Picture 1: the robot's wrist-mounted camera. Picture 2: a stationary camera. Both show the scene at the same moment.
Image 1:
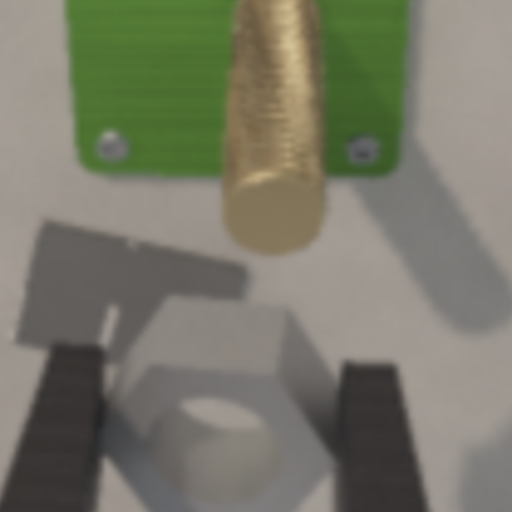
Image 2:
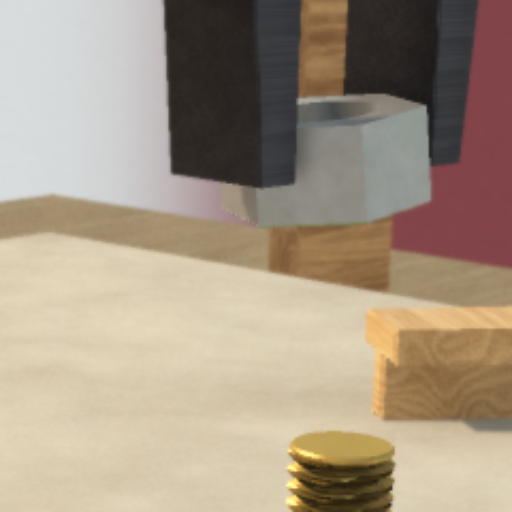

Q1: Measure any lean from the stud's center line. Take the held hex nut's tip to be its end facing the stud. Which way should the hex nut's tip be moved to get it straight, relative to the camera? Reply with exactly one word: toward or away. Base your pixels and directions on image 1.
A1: toward

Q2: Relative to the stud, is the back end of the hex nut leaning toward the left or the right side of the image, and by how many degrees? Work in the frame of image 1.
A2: Toward the left side, 6 degrees

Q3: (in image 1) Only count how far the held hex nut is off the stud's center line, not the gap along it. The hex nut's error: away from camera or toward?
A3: Toward the camera.

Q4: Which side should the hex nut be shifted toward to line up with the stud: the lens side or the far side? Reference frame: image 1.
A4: the far side

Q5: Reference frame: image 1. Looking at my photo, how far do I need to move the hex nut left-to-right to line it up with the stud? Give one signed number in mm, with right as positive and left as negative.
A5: +3.9 mm

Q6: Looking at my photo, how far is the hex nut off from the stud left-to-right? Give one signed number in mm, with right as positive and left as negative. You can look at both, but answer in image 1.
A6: -3.9 mm

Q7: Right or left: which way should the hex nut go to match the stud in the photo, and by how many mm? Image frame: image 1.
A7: Right, 3.9 mm
